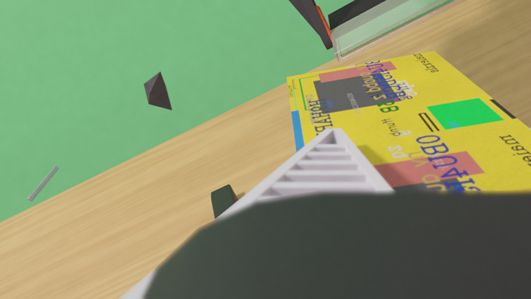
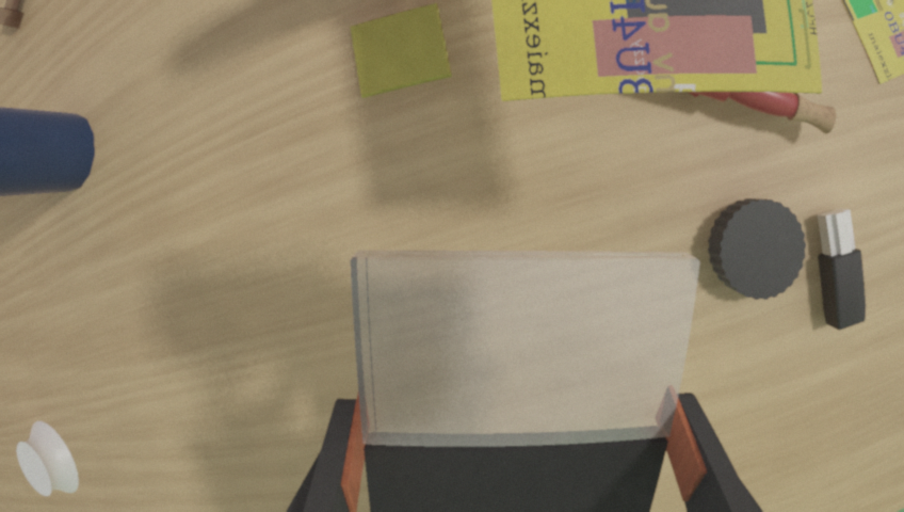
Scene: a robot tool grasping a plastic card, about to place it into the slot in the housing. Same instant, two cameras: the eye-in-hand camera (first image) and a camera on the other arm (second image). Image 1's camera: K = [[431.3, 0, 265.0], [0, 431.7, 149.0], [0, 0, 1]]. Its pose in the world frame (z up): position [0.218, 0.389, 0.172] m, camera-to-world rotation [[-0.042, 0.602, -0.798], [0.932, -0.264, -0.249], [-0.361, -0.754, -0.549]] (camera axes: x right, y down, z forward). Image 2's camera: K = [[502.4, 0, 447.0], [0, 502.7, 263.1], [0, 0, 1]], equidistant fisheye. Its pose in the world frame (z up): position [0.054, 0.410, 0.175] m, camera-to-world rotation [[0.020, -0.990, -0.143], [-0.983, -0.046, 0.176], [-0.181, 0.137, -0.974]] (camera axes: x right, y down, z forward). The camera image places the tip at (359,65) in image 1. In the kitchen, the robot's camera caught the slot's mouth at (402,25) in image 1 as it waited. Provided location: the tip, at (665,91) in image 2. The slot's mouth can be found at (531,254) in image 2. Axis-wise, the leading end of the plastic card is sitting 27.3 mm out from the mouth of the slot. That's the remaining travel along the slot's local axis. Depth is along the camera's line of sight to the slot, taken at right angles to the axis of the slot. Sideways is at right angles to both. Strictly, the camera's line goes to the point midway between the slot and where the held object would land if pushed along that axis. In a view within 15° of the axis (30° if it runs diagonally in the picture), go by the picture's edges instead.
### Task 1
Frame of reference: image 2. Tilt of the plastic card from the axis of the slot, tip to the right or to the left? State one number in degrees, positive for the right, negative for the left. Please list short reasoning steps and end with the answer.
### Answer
Tip at (665,91)
10 mm back along its center line: (659,30)
If it were straight, that would be at (664,31)
The difference has a component of 5.5 px to the left
At about 6.11 px/mm, that's 5.5 / 6.11 = 0.9 mm
Its rear end leans asin(0.9 / 10) = 5° that way, so its tip points to the right
Answer: 5
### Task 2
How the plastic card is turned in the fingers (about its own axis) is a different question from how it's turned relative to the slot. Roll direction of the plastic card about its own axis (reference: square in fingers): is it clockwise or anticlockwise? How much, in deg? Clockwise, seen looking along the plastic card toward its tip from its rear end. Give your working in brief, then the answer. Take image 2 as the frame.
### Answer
Across its tip, its midline runs from (510,100) to (814,93)
Square in the fingers, that would run from (518,101) to (821,91)
So it's rolled about 11° anticlockwise
Answer: 11° anticlockwise
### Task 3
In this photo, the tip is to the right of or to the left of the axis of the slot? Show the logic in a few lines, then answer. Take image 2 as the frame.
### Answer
Tip at (665,91), slot at (531,254)
Gap along the axis ≈ 27.3 mm
Pushed straight in, it lands at (656,259)
Its miss has a component of 124.9 px to the right
Scale that way ≈ 6.04 px/mm
Offset = 124.9 / 6.04 = 20.7 mm
Answer: right
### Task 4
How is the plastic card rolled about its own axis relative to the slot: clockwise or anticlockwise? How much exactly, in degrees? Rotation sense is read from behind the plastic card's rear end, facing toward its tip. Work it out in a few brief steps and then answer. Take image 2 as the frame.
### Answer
Across its tip, its midline runs from (510,100) to (814,93)
Matched to the slot, that would run from (506,97) to (790,95)
So it's rolled about 20° clockwise
Answer: 20° clockwise
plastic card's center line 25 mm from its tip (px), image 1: (374,89)
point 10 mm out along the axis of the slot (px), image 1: (407,32)
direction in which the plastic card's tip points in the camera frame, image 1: [0.00, -0.48, 0.88]
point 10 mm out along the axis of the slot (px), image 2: (534,193)
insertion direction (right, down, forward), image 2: [0.00, 0.97, 0.25]
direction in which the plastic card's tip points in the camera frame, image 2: [0.09, 0.97, 0.24]
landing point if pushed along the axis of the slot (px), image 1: (352,42)
